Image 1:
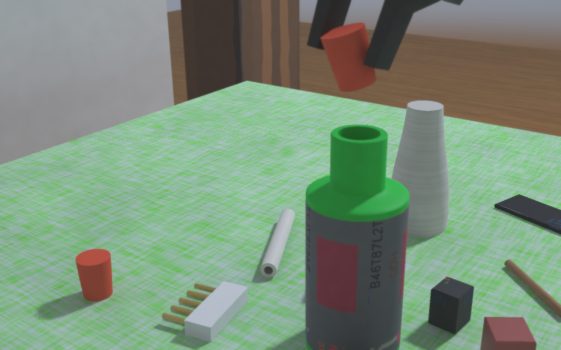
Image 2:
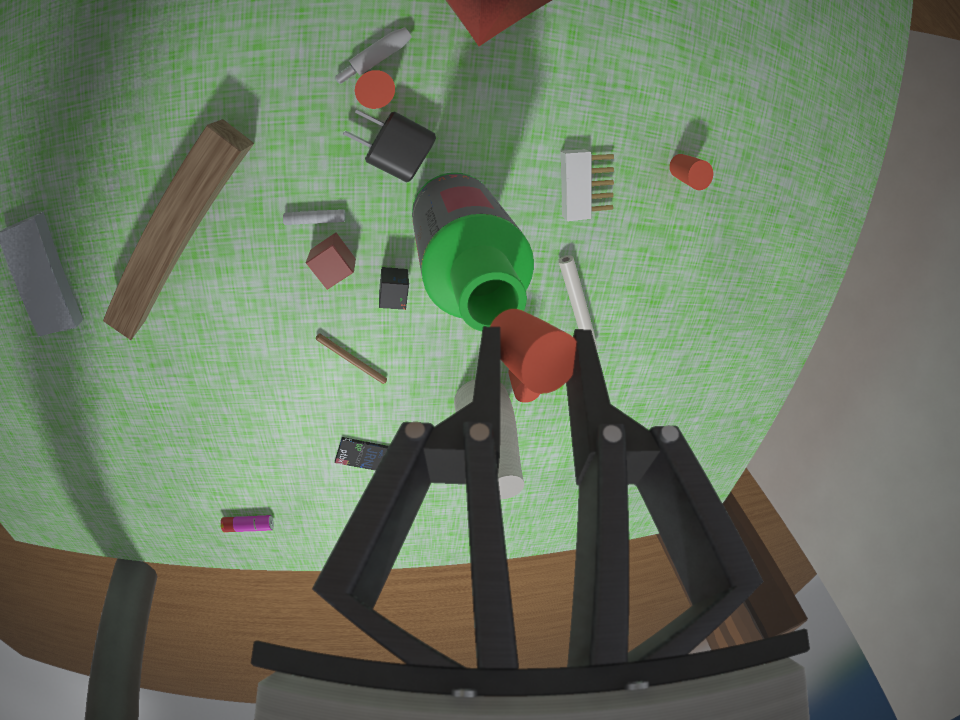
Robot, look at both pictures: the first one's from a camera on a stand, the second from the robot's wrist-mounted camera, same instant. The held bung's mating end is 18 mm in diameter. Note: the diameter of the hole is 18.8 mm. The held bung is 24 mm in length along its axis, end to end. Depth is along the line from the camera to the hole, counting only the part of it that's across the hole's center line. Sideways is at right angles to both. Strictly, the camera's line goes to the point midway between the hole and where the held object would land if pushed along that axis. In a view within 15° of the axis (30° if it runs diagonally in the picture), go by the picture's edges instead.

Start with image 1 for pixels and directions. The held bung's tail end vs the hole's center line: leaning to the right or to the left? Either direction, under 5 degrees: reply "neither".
left
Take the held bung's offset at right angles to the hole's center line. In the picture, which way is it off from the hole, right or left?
left
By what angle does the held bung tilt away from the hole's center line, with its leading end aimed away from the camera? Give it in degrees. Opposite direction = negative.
2
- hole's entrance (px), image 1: [359, 133]
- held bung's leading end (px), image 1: [357, 84]
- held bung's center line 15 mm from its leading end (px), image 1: [348, 51]
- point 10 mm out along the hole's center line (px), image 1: [359, 111]
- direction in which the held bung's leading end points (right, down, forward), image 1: [0.31, 0.88, 0.37]
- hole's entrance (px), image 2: [493, 303]
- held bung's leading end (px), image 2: [510, 332]
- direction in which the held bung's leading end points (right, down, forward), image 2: [-0.42, -0.40, 0.82]
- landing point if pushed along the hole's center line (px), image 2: [496, 300]
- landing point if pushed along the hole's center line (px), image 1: [356, 133]
